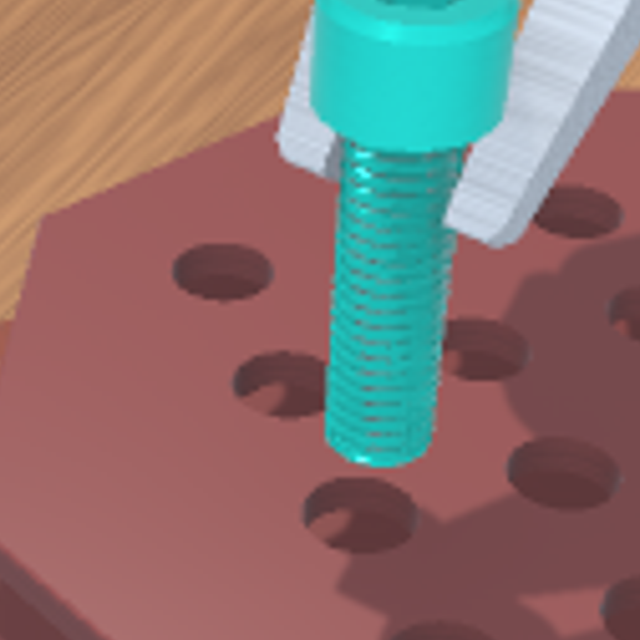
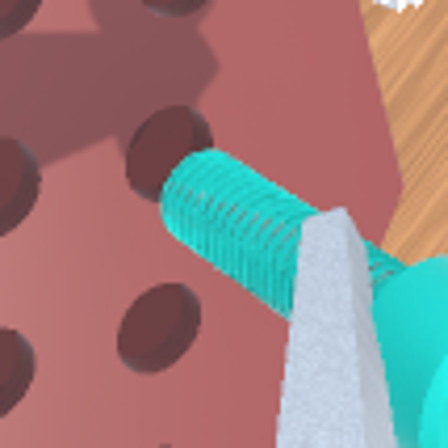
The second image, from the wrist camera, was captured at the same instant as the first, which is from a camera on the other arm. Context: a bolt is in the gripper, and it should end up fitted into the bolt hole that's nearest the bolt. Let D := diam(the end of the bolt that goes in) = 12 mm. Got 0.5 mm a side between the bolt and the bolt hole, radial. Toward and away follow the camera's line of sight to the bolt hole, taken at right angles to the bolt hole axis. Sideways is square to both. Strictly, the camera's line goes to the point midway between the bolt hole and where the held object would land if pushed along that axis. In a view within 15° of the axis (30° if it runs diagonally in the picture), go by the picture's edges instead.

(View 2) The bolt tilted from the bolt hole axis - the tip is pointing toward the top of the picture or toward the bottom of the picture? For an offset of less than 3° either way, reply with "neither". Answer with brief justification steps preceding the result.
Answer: Tip at x=199, y=193
30 mm back along its center line: x=354, y=299
If it were straight, that would be at x=354, y=299
The difference has a component of 0.0 px toward the bottom of the picture
At about 9.71 px/mm, that's 0.0 / 9.71 = 0.0 mm
Its rear end leans asin(0.0 / 30) = 0° that way
Answer: neither
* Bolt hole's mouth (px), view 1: x=360, y=514
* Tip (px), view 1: x=377, y=434
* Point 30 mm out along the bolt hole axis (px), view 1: x=379, y=287
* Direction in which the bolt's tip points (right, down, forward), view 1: [-0.02, 0.73, 0.69]
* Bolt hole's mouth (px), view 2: x=169, y=154
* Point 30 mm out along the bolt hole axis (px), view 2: x=311, y=248
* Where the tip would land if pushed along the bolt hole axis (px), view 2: x=157, y=164
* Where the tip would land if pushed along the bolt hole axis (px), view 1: x=371, y=504
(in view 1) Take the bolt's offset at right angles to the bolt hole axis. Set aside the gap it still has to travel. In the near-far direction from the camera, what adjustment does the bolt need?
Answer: Move it nearer the camera.
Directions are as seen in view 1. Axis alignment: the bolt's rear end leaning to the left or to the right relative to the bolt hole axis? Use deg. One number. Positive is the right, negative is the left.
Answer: 0
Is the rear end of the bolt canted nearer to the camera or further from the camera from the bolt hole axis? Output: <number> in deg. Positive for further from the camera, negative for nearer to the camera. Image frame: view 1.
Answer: 0
